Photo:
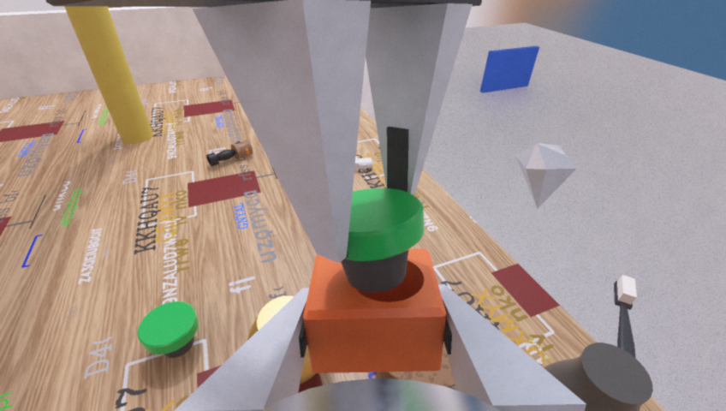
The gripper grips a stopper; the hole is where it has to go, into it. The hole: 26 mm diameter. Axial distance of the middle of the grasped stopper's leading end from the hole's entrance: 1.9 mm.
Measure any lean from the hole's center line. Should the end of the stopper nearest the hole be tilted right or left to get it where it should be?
left

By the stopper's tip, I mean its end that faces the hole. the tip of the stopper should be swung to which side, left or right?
left

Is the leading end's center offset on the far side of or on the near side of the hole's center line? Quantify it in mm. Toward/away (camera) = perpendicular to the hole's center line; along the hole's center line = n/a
near side, 1 mm

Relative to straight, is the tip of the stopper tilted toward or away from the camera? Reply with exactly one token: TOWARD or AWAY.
TOWARD

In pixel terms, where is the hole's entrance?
(387, 277)

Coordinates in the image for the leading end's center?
(376, 274)

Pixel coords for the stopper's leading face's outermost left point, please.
(347, 276)

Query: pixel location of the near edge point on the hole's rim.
(388, 302)

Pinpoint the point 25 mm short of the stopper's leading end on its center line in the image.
(368, 211)

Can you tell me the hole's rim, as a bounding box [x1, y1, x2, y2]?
[352, 256, 424, 301]

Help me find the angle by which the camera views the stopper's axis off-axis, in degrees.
55°

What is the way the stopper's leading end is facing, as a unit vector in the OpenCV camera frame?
[0.11, 0.91, 0.40]

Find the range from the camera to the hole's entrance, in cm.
13.3 cm

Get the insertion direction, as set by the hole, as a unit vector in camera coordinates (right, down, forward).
[0.04, 0.89, 0.46]

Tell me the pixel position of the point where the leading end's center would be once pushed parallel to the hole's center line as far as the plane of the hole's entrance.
(376, 278)
